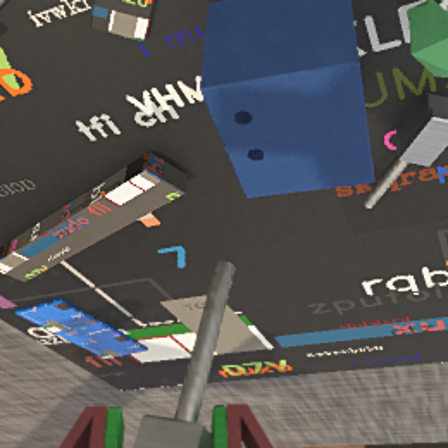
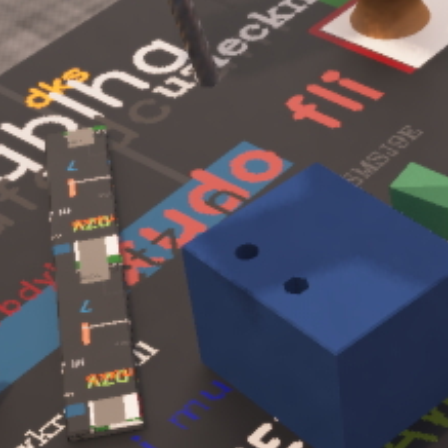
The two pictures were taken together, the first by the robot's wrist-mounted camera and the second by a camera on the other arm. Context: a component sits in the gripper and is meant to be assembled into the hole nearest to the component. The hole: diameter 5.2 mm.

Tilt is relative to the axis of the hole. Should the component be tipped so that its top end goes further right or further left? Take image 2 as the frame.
right
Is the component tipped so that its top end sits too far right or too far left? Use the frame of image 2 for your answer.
left
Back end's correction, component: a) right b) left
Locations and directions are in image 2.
a
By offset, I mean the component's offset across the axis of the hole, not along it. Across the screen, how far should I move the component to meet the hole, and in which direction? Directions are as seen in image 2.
2.3 mm to the right
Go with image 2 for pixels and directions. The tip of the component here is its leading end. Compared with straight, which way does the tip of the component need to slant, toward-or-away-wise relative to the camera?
Toward the camera
